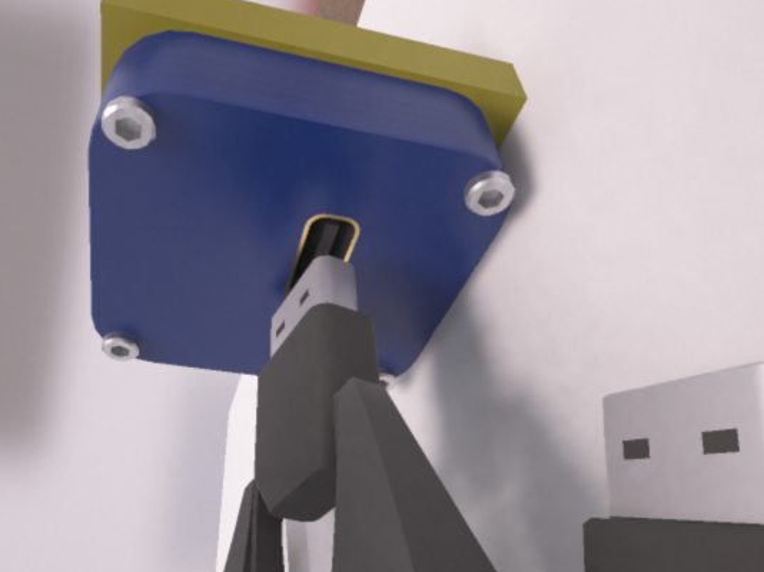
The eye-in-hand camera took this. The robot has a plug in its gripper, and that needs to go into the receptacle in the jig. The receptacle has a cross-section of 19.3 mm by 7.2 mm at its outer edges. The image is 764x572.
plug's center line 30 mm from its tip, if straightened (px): [315, 465]

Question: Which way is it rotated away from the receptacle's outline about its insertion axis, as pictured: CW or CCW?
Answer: CW

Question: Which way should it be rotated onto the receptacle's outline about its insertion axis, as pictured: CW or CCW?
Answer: CCW
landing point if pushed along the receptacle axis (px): [310, 279]
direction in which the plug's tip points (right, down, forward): [-0.01, -0.77, 0.64]
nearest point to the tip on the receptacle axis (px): [320, 279]
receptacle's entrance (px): [320, 263]

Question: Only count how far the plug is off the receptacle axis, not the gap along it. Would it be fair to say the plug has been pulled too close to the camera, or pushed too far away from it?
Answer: pushed

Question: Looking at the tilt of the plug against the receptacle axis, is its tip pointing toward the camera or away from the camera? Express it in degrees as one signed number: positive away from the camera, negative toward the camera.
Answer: 0

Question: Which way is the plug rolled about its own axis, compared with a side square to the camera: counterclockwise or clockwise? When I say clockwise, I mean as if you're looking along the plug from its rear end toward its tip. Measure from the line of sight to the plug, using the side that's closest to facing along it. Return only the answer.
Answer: clockwise
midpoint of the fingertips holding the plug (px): [305, 438]
